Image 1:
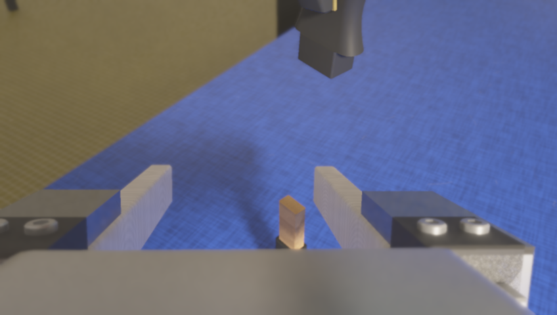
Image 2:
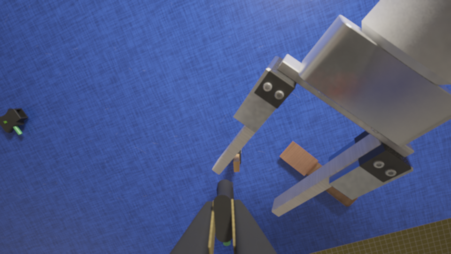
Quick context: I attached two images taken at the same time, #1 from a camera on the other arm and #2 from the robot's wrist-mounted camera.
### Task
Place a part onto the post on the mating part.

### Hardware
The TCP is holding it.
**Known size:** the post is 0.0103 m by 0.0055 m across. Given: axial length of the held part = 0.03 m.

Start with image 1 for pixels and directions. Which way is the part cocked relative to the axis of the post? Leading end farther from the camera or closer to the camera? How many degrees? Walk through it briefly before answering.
If it were straight, the part would be seen about 64° from end-on
It's seen about 59° from end-on
Its back end leans 64 - 59 = 5° closer to the camera, so its leading end points farther from the camera
So: Farther, 5 deg

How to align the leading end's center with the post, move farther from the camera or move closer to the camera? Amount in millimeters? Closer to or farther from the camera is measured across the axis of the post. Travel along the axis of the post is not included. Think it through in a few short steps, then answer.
Image 1: leading end at (324, 64), post at (292, 204)
Image 2: leading end at (226, 193), post at (236, 166)
Let g be the gap along the axis, d the offset away from image 1's camera, and s the offset to the right in image 1
s ≈ 8.9 mm
In image 1 it looks 42.8 mm out along the axis: 0.71 g + 0.7 d - 0.03 s = 42.8
In image 2 it looks -5.7 mm across the axis (right is positive): -0.63 d - 0.77 s = -5.7
Solving: g = 62.5 mm, d = -1.8 mm
So: Farther, 1.8 mm

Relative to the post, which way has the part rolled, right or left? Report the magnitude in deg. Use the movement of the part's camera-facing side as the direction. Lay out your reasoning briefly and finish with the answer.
Across its leading end, its midline runs from (308, 54) to (342, 74)
Matched to the post, that would run from (308, 54) to (342, 74)
So it's rolled about 0°
So: 0 deg

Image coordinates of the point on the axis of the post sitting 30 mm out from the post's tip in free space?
(293, 143)

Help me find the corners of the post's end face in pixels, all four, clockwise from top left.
(278, 200), (288, 194), (306, 208), (295, 214)

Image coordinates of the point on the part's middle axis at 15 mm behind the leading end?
(330, 17)

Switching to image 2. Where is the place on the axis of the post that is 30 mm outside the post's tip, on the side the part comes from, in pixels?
(235, 181)

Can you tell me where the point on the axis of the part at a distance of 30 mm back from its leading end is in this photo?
(223, 218)

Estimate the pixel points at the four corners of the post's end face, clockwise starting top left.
(233, 161), (239, 161), (239, 171), (233, 172)

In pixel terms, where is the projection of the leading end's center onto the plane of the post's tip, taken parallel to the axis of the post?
(230, 159)

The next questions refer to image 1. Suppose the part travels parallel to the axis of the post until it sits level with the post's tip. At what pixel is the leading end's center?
(314, 209)
